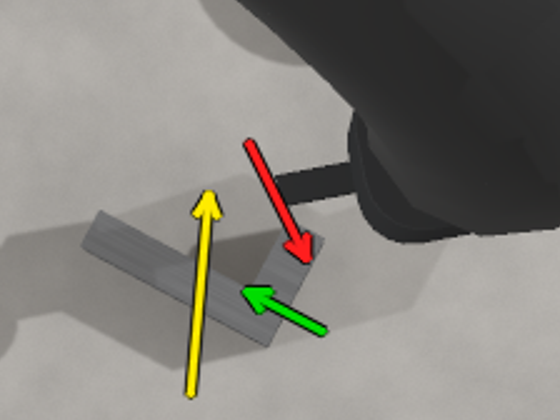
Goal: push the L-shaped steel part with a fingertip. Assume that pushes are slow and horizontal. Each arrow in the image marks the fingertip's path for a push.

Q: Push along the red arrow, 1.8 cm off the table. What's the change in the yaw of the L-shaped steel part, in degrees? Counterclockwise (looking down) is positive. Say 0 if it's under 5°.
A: -23
